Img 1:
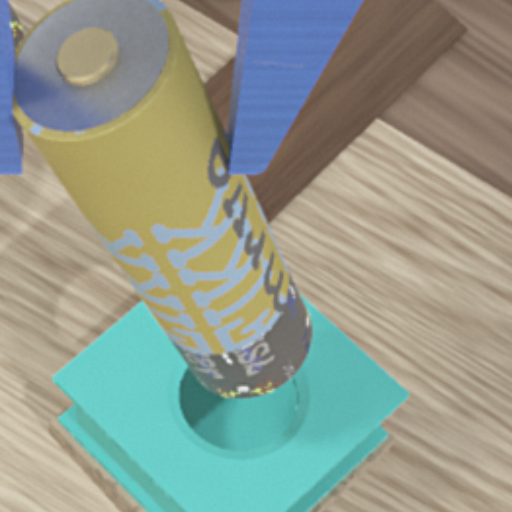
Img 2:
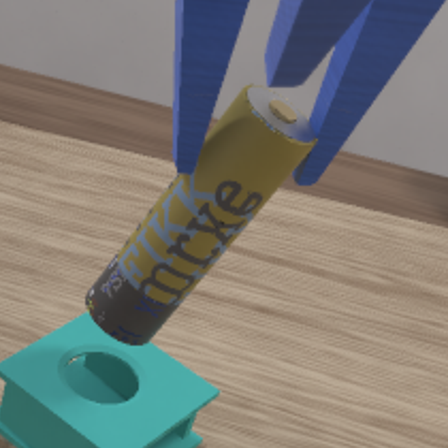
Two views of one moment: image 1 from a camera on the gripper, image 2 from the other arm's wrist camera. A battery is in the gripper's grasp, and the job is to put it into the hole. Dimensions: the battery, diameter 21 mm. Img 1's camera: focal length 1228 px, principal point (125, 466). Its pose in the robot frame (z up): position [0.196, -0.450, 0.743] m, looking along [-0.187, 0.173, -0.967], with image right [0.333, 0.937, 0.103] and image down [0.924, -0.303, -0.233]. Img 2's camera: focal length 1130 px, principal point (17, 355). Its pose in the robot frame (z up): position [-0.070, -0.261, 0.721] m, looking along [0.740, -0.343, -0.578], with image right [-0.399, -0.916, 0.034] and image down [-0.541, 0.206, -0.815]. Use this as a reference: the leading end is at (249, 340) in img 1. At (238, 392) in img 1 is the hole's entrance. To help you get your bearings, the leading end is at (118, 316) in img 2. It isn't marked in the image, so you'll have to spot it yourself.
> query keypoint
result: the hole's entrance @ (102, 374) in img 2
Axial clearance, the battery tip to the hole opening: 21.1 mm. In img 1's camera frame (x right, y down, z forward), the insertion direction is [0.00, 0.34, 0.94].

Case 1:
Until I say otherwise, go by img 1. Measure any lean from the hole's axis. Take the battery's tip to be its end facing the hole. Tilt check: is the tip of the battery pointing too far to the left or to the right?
right

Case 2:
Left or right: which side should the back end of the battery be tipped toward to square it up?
Right

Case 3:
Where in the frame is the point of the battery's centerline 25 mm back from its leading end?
(204, 262)

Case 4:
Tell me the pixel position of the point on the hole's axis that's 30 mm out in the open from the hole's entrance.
(254, 315)

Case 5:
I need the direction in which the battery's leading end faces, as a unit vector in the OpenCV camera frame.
[0.35, 0.36, 0.87]

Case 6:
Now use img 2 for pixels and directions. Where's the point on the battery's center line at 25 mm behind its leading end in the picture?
(171, 251)

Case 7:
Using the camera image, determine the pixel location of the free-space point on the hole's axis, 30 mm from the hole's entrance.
(125, 290)

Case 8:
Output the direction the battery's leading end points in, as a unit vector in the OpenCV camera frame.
[-0.48, 0.64, 0.60]

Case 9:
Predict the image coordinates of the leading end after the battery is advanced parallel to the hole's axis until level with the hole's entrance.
(102, 374)

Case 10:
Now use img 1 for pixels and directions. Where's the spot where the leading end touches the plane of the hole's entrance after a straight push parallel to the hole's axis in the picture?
(238, 392)
